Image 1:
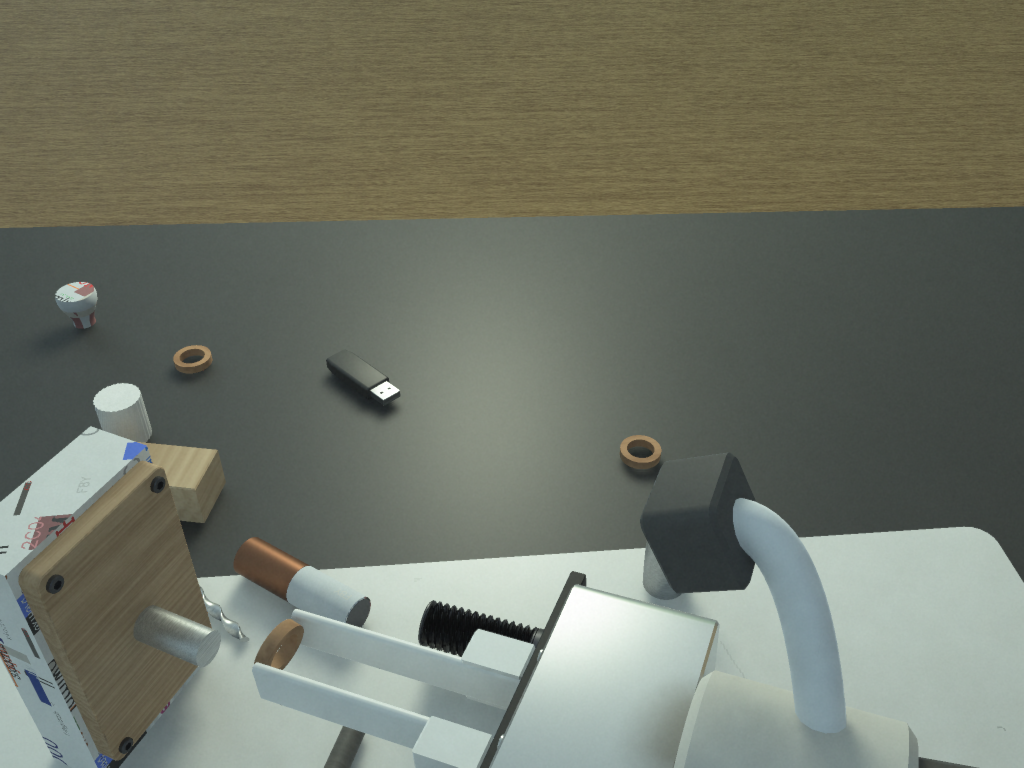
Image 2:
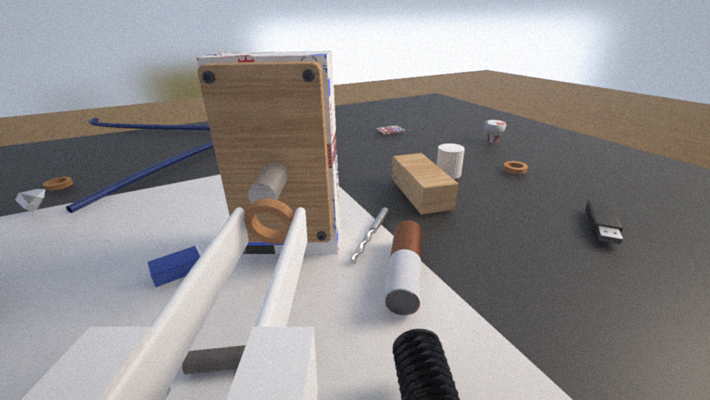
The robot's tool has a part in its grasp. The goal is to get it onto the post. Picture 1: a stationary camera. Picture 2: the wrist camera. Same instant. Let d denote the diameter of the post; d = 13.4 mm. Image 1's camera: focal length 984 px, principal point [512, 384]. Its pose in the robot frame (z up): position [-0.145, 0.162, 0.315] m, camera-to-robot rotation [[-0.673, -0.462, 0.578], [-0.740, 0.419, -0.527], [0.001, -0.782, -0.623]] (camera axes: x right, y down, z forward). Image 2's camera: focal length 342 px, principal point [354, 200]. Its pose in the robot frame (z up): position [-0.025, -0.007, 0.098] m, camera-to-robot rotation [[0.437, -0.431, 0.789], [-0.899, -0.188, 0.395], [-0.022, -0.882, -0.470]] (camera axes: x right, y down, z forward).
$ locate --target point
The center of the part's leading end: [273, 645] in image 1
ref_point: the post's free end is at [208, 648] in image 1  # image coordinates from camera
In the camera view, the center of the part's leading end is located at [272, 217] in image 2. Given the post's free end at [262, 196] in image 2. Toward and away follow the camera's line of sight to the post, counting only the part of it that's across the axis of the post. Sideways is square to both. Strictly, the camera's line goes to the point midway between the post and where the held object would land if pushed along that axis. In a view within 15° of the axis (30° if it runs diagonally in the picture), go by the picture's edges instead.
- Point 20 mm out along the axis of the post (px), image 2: [249, 218]
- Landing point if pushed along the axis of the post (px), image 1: [226, 626]
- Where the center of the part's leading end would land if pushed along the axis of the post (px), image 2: [283, 195]

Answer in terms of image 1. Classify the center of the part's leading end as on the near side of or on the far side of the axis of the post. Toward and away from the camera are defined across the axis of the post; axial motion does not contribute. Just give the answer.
Far side

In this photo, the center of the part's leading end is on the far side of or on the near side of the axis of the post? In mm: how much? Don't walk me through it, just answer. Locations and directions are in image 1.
Far side, 4.5 mm
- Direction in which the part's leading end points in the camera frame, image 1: [-0.85, -0.45, 0.27]

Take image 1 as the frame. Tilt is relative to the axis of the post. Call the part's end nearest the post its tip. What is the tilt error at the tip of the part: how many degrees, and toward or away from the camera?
6° toward the camera
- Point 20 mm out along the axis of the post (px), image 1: [255, 668]

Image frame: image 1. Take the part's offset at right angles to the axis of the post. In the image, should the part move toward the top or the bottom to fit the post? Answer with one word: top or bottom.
bottom

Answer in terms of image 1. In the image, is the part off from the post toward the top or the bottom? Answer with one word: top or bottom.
top
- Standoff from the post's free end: 20.3 mm
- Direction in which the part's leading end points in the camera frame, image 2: [0.14, -0.62, 0.77]

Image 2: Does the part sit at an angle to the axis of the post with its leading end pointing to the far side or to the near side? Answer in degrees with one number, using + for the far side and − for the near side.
-12
